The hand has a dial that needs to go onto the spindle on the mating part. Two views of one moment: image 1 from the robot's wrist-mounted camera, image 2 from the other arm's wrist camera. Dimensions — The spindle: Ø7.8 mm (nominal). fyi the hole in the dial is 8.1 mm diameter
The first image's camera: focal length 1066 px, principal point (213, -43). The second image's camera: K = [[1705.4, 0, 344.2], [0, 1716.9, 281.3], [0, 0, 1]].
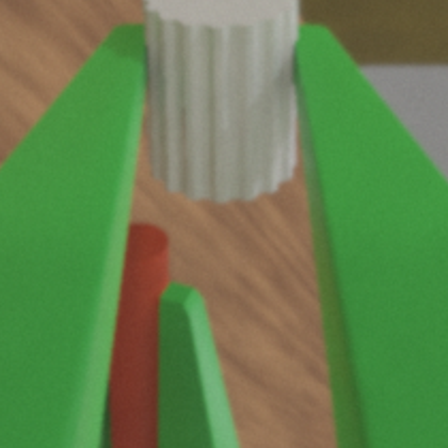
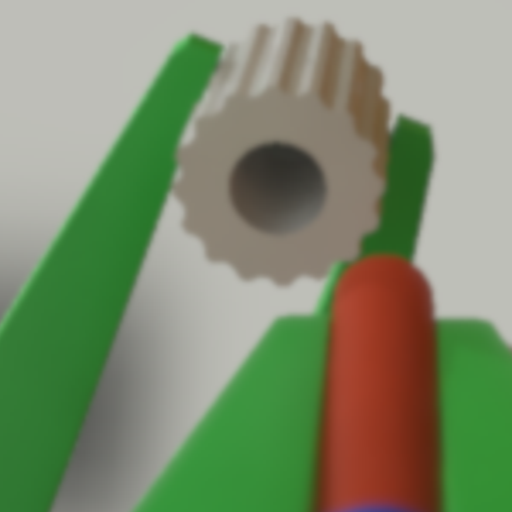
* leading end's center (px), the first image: (221, 162)
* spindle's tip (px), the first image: (136, 241)
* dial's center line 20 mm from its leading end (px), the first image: (220, 6)
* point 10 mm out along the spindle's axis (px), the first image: (134, 169)
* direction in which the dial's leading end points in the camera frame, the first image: [0.01, 0.94, 0.33]
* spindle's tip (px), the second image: (384, 302)
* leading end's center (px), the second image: (277, 188)
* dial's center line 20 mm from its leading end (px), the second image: (296, 112)
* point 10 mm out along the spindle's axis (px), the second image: (385, 253)
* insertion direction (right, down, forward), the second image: [-0.03, 0.39, -0.92]
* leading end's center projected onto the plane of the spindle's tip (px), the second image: (269, 232)
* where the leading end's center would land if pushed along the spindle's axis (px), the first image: (221, 232)
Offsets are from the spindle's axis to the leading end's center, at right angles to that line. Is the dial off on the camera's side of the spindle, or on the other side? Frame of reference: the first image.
the other side
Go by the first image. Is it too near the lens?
No
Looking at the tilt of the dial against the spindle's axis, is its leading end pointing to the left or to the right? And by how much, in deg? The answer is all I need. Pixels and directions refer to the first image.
right, 1°
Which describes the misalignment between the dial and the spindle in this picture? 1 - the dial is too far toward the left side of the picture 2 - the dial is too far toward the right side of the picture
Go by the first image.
2
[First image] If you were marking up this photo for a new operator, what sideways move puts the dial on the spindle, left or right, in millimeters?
Left, 10.3 mm
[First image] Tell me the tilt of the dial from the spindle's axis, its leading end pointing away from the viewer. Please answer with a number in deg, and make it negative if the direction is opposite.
-1
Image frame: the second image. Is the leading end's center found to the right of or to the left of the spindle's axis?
left
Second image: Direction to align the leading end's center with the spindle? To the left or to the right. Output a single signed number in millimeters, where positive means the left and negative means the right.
-9.3
